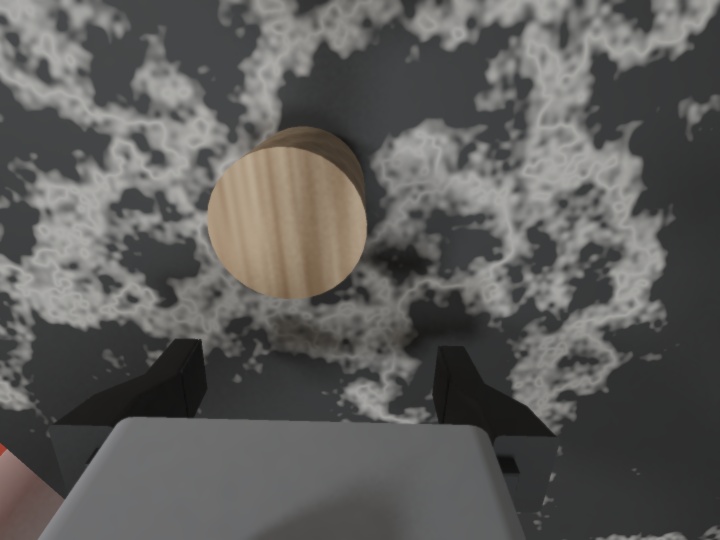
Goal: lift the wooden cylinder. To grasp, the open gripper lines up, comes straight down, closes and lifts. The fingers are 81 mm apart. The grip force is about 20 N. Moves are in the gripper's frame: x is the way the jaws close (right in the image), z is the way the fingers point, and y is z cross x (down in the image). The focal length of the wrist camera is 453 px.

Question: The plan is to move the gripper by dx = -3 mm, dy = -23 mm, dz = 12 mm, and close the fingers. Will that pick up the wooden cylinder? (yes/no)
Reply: no
